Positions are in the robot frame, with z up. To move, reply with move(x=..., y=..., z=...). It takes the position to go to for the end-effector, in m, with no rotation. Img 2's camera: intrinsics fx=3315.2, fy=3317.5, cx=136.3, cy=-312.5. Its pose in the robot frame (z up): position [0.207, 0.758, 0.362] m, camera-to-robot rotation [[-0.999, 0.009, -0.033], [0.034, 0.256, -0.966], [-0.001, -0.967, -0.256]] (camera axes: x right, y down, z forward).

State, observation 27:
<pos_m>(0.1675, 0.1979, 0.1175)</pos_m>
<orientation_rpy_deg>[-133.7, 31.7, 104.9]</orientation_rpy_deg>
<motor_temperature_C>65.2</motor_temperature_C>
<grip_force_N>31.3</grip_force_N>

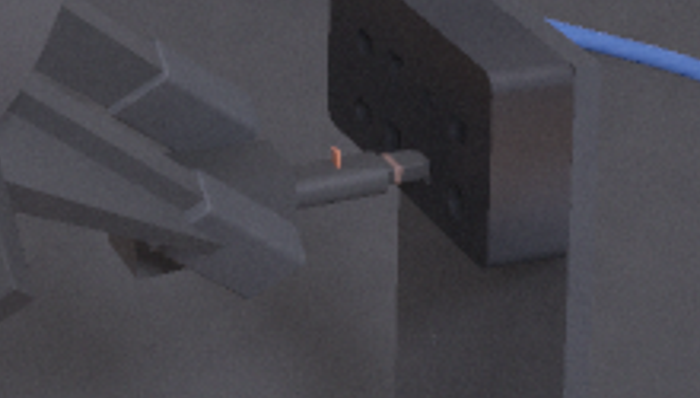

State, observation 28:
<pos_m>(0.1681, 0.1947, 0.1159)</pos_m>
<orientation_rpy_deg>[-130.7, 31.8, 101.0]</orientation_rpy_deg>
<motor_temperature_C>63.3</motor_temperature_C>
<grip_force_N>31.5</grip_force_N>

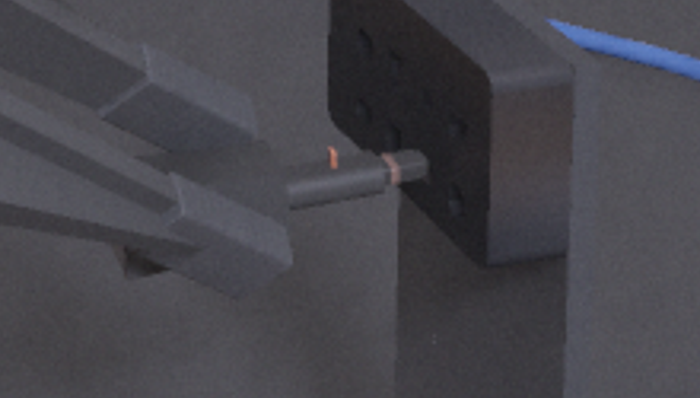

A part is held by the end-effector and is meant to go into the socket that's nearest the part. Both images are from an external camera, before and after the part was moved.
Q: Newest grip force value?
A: 31.5 N

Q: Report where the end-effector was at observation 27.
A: (0.1675, 0.1979, 0.1175)

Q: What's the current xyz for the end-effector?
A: (0.1681, 0.1947, 0.1159)
